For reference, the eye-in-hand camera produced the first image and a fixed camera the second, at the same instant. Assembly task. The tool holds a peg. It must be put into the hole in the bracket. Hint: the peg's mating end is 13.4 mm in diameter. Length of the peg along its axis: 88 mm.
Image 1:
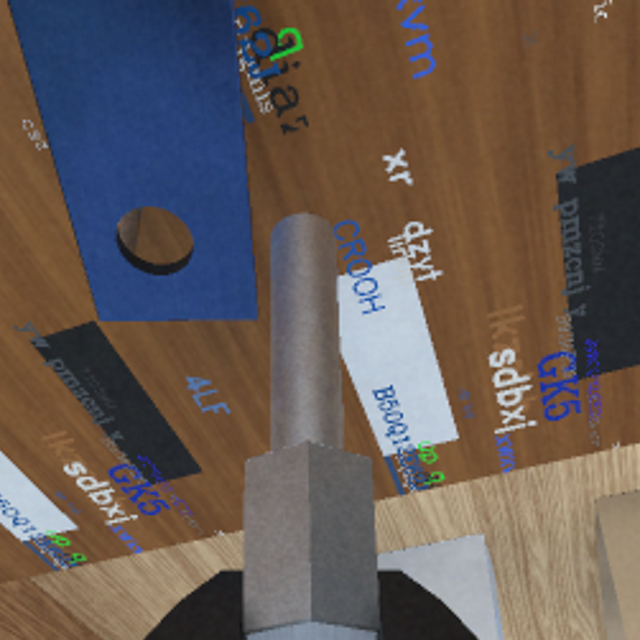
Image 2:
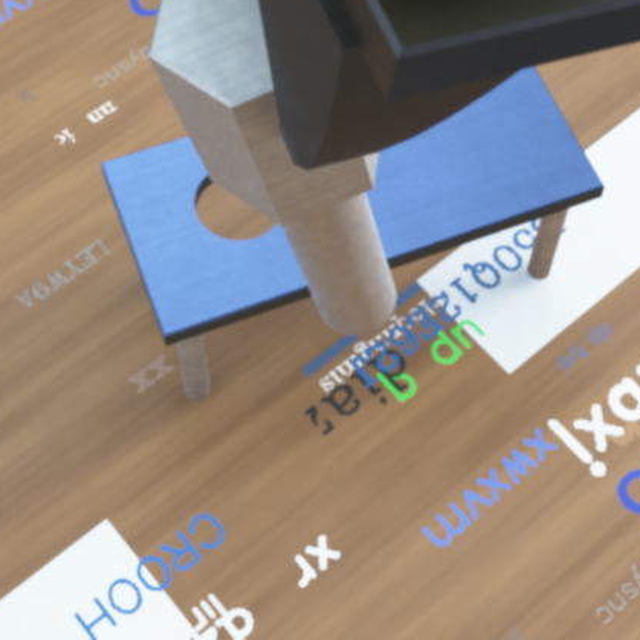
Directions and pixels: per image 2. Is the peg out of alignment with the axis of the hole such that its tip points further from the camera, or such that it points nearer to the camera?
further
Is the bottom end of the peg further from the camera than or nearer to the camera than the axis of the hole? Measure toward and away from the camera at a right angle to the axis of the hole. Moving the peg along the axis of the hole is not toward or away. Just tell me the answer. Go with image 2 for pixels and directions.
nearer
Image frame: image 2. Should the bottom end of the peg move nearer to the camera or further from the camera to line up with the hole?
further
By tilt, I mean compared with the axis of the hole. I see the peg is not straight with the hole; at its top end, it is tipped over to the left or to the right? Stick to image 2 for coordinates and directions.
It is tipped to the left.
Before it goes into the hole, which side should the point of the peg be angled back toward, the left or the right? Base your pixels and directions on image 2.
It should be angled back toward the left.
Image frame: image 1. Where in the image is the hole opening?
(155,242)
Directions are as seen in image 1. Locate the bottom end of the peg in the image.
(303,234)
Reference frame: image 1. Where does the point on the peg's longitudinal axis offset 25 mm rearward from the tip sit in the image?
(305,335)
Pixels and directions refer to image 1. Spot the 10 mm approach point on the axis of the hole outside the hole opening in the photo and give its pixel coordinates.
(150,271)
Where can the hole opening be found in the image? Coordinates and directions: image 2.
(240,200)
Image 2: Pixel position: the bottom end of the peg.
(357,301)
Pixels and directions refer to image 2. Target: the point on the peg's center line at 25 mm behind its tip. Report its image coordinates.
(334,239)
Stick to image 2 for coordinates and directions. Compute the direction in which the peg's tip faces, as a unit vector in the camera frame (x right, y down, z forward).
[0.15, 0.46, 0.88]
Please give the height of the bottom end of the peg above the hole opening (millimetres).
12.0 mm
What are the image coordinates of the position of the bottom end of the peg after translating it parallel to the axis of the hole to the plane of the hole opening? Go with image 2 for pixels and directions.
(355,333)
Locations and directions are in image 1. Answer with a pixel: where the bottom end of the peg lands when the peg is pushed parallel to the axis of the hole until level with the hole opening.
(303,198)
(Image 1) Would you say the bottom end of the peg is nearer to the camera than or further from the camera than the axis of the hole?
nearer
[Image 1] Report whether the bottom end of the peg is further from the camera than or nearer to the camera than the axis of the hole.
nearer
